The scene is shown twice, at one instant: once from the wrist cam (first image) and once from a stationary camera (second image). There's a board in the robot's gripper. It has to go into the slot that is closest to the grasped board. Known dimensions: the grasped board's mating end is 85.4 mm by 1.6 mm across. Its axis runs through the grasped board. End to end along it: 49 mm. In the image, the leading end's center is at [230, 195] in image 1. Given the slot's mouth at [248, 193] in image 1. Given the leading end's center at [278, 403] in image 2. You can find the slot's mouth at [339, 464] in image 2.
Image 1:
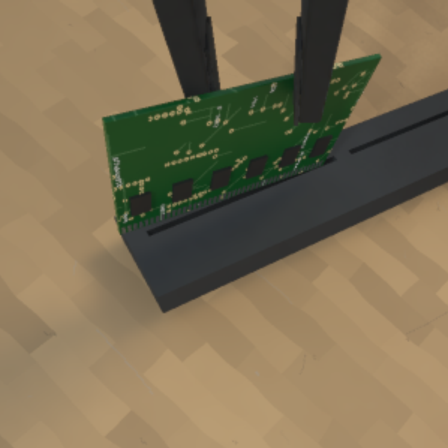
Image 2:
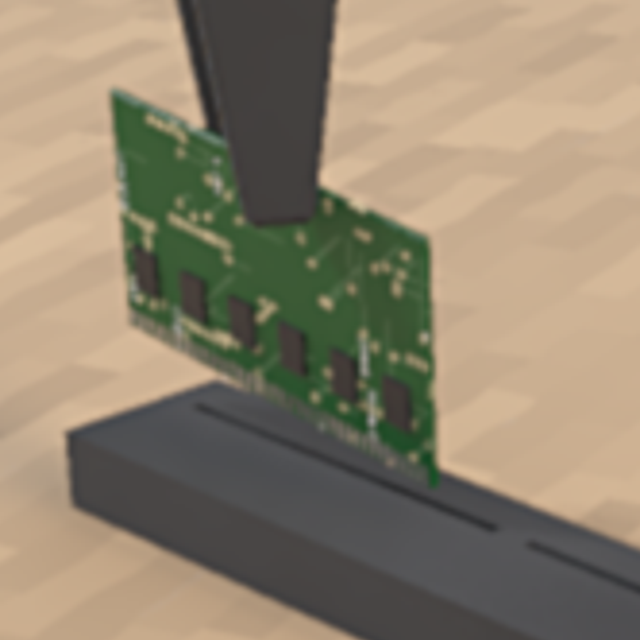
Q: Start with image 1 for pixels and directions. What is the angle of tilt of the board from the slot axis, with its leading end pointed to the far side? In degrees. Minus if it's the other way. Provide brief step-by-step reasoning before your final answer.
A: If it were straight, the board would be seen about 37° from end-on
It's seen about 37° from end-on
Its back end leans 37 - 37 = 0°
=> 0
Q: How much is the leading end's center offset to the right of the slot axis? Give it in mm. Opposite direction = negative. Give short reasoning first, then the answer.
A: Leading end at [230, 195], slot at [248, 193]
Gap along the axis ≈ 10.5 mm
Pushed straight in, it lands at [229, 212]
Its miss has a component of 16.8 px left
Scale that way ≈ 2.54 px/mm
Offset = 16.8 / 2.54 = 6.6 mm
=> -6.6
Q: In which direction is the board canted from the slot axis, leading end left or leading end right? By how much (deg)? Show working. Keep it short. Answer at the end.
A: Leading end at [230, 195]
30 mm back along its center line: [247, 135]
If it were straight, that would be at [233, 132]
The difference has a component of 14.0 px right
At about 3.33 px/mm, that's 14.0 / 3.33 = 4.2 mm
Its back end leans asin(4.2 / 30) = 8° that way, so its leading end points left
=> left, 8°
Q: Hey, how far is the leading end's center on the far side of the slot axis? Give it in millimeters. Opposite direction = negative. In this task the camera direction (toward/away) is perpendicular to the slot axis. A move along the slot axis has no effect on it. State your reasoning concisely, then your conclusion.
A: Image 1: leading end at [230, 195], slot at [248, 193]
Image 2: leading end at [278, 403], slot at [339, 464]
Let g be the gap along the axis, d the offset away from image 1's camera, and s the offset to the right in image 1
s ≈ -6.6 mm
In image 1 it looks -1.5 mm out along the axis: 0.61 g + 0.79 d + 0.02 s = -1.5
In image 2 it looks 11.8 mm out along the axis: 0.92 g + 0.04 d - 0.38 s = 11.8
Solving: g = 10.5 mm, d = -9.9 mm
=> -9.9
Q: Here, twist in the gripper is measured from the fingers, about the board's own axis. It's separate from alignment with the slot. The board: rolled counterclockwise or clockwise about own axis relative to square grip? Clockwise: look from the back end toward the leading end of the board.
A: counterclockwise
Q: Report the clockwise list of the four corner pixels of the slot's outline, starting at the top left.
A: [149, 230], [331, 156], [334, 161], [152, 235]
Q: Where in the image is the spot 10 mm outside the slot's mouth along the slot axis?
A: [249, 176]
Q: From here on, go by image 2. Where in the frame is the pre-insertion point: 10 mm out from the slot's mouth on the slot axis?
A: [336, 414]
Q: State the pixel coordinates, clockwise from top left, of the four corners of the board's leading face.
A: [136, 329], [143, 326], [431, 482], [424, 486]
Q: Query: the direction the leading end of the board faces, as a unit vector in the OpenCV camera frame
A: [0.01, 0.84, 0.54]
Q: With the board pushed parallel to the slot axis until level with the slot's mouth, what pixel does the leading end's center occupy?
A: [281, 456]
